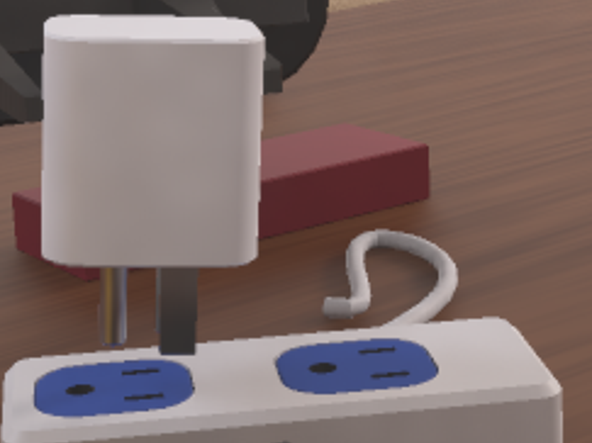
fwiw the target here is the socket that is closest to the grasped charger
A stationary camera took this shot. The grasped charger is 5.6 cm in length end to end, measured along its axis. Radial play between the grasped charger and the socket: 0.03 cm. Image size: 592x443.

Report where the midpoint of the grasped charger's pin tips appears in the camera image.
(145, 342)
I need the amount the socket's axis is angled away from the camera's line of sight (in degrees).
69°
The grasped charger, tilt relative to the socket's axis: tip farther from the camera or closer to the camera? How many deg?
Closer, 1°
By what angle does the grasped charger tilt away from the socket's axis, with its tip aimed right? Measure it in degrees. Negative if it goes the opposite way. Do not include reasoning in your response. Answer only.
-5
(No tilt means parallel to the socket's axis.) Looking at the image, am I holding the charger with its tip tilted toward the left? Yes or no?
Yes
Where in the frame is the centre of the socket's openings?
(113, 386)
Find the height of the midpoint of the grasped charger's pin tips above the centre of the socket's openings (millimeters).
8 mm
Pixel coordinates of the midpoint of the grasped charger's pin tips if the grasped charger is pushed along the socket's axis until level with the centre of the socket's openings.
(148, 385)
